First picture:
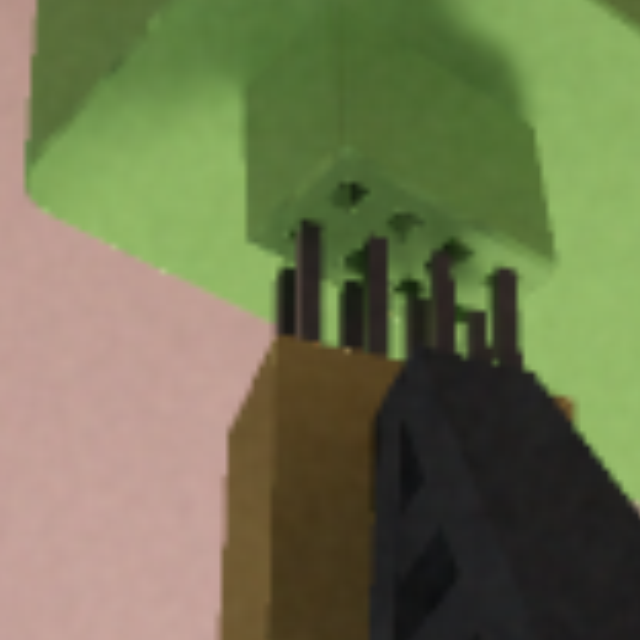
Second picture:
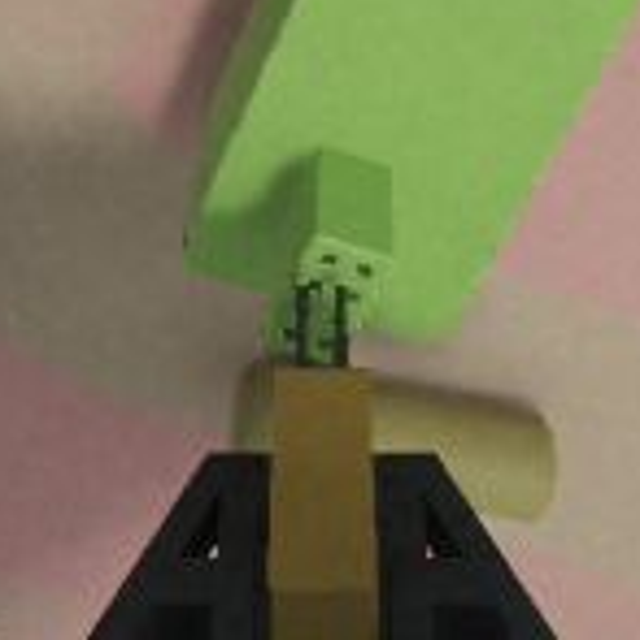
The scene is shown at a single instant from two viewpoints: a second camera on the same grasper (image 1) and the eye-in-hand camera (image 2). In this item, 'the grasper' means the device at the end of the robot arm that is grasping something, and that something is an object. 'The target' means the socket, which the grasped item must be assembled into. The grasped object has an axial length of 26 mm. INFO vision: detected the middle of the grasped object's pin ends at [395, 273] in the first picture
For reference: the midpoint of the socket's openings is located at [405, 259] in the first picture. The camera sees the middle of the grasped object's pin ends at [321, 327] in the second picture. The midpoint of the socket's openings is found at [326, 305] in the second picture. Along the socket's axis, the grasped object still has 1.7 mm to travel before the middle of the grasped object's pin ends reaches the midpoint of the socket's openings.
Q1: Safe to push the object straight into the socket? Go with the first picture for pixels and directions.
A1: Not yet. Tilt the object's back end 3° right, pivoting on its tip. Roll it 20° clockwise, as seen from its back end. Shift the object 0.6 mm right and 0.8 mm away from the camera. Then guide it straight in.

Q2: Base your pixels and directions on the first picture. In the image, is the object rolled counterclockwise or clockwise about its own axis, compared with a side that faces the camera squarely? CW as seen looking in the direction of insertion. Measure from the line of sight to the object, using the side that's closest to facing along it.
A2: clockwise

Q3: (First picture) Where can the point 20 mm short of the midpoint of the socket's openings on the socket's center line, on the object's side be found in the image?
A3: [438, 572]

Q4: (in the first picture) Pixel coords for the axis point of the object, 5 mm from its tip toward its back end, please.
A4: [396, 347]

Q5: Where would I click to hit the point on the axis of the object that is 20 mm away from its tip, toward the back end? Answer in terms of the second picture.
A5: [321, 562]

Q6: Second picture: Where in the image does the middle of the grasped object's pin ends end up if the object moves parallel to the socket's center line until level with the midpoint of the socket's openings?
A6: [321, 311]

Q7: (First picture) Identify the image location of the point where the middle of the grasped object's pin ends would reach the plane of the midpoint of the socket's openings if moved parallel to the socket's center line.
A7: [392, 250]
